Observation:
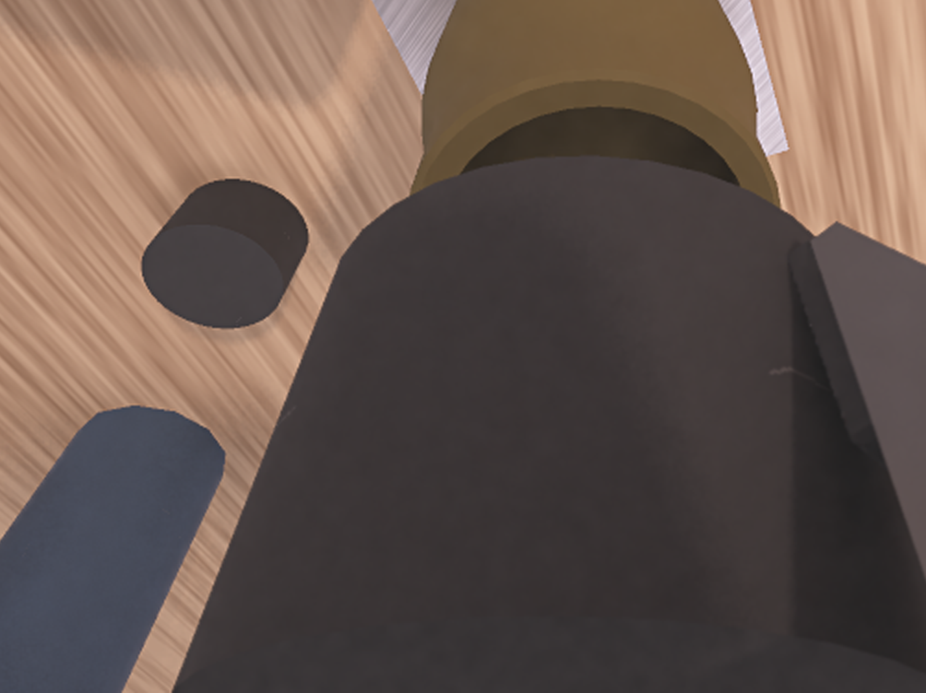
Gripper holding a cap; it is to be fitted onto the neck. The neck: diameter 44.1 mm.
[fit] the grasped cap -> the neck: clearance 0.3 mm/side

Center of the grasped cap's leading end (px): (592, 343)
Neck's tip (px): (597, 244)
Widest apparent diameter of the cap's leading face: 522 px
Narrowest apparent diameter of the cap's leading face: 309 px
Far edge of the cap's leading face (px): (600, 464)
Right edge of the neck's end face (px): (775, 236)
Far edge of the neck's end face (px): (601, 373)
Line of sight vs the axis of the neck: 37.4 deg
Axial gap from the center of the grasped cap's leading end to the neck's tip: 16.8 mm
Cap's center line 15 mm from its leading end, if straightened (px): (596, 483)
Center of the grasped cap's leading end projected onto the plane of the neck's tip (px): (589, 237)
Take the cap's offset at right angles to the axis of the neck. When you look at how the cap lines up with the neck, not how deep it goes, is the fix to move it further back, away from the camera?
Yes
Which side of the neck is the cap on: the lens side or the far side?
the lens side
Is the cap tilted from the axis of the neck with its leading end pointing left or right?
Right
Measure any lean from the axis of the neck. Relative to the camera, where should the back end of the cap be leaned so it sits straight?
Toward the camera
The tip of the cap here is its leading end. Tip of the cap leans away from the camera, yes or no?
No
